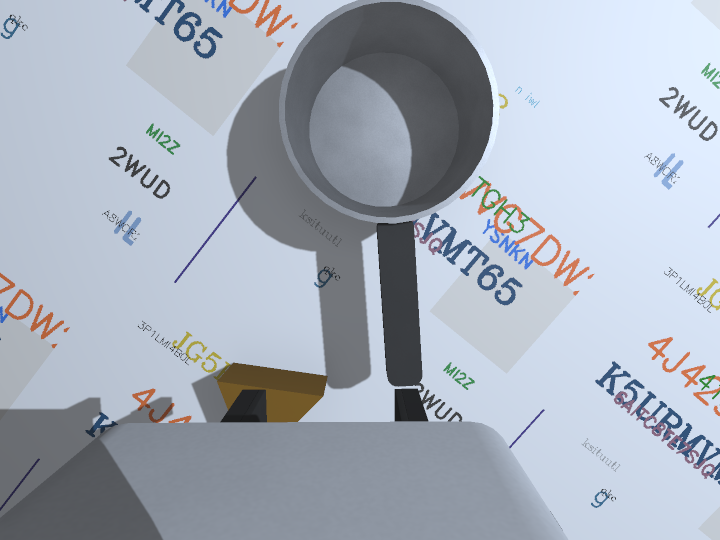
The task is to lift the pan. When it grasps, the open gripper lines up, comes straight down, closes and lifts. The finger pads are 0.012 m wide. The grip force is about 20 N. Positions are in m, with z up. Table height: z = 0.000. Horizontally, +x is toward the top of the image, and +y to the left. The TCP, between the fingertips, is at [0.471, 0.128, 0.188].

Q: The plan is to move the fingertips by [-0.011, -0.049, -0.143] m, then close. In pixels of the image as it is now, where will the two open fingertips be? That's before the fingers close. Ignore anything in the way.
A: [390, 327] and [453, 327]

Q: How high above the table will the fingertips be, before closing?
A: 0.044 m

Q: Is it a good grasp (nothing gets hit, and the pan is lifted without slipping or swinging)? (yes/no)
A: no

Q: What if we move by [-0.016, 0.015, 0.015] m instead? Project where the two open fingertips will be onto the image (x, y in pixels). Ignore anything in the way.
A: [202, 483] and [343, 482]

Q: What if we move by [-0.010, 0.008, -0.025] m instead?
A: [259, 405] and [366, 404]

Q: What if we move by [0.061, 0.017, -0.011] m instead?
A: [216, 212] and [340, 211]
